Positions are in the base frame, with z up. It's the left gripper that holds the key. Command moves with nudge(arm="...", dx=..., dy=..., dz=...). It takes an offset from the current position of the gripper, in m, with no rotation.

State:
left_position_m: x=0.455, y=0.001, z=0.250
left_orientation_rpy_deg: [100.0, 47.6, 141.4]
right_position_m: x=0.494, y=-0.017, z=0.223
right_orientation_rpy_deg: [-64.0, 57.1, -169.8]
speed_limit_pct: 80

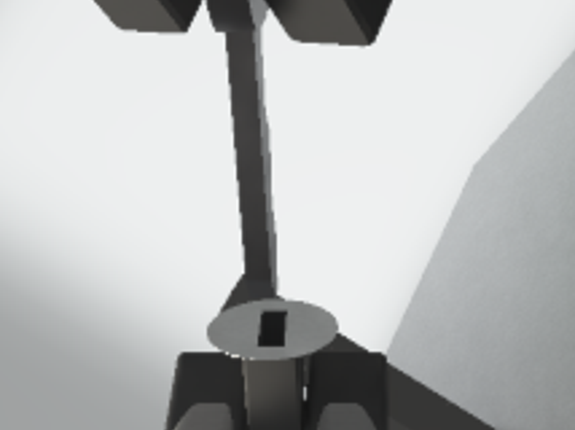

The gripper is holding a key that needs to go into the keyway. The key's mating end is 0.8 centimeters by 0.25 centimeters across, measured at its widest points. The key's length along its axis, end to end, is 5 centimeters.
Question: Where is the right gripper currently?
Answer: x=0.494, y=-0.017, z=0.223
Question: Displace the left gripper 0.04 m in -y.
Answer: nudge(arm="left", dx=0.000, dy=-0.040, dz=0.000)
